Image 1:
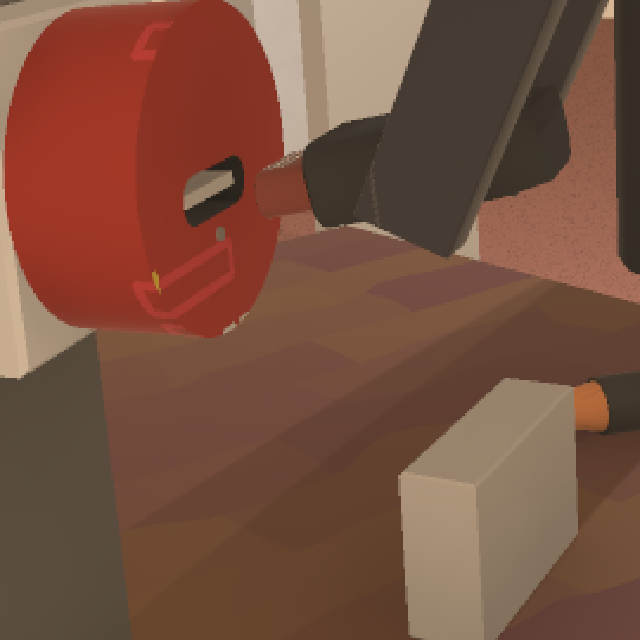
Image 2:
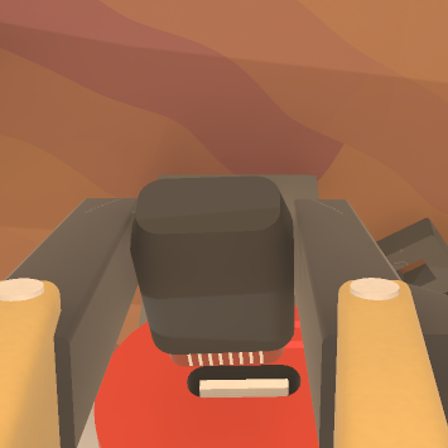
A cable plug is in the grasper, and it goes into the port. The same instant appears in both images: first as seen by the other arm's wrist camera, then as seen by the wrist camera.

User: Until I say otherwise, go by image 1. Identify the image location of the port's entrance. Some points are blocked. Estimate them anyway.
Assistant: (215, 189)
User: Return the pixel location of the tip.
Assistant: (280, 184)
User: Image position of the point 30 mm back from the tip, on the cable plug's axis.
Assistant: (505, 141)
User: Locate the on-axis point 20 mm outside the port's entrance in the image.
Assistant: (357, 191)
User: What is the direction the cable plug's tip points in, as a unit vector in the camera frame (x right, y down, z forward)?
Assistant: [-0.84, 0.16, 0.51]
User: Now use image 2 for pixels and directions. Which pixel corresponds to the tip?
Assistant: (227, 348)
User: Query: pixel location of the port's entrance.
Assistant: (244, 380)
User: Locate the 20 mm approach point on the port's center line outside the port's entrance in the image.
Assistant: (244, 296)
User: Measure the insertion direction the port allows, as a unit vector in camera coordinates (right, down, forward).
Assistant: [-0.04, 0.78, 0.63]
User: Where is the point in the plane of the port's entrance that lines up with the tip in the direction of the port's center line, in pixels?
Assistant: (227, 382)
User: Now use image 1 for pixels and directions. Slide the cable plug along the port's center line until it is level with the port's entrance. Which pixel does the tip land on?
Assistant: (223, 183)
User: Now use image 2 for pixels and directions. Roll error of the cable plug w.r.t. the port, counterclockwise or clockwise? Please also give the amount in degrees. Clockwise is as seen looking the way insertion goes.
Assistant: Clockwise, 0.5 deg
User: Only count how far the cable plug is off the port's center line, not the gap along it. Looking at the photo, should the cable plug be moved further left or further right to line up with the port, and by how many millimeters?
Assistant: Further right, 3 mm
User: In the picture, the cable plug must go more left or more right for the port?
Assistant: More right
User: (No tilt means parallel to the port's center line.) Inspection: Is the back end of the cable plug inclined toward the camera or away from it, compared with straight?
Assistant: The back end is inclined 10.2° toward the camera.
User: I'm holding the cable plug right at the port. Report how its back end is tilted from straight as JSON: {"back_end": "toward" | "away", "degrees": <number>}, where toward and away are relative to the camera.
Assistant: {"back_end": "toward", "degrees": 10.2}
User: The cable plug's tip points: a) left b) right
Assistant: b
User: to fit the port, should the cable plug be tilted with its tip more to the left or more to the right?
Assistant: left
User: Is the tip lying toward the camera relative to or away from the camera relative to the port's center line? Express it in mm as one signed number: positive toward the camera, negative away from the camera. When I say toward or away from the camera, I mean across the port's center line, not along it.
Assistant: 0
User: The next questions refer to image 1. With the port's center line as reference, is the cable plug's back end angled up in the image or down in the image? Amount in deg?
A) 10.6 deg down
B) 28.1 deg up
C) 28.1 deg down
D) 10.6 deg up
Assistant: D
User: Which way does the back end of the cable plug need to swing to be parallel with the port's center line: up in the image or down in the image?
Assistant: Down
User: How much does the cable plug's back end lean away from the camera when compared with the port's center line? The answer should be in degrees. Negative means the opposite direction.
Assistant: +0.5
